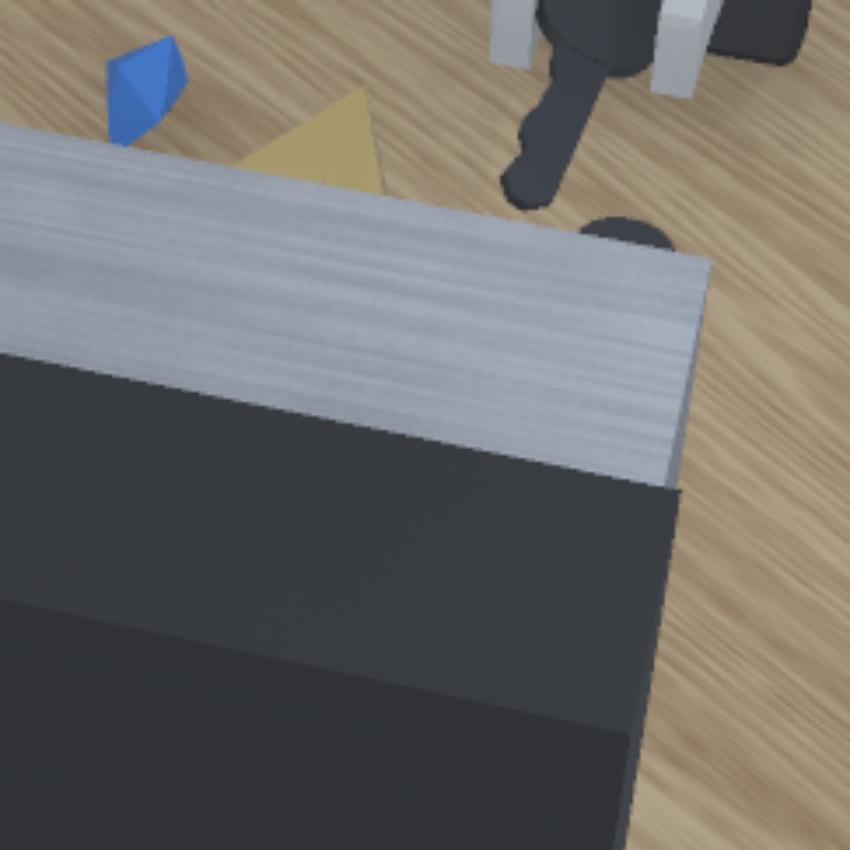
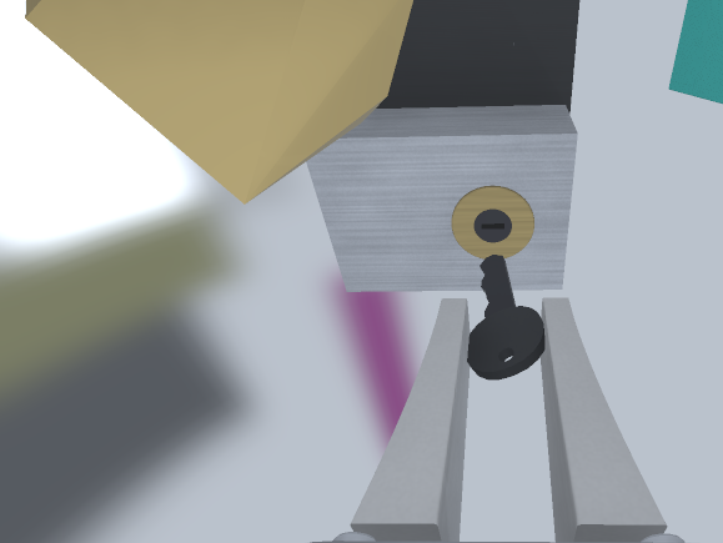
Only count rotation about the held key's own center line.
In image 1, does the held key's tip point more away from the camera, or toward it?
toward

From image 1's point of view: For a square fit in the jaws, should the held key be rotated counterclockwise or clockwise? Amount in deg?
23.2° counterclockwise

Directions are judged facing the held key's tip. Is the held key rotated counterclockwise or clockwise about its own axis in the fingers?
clockwise
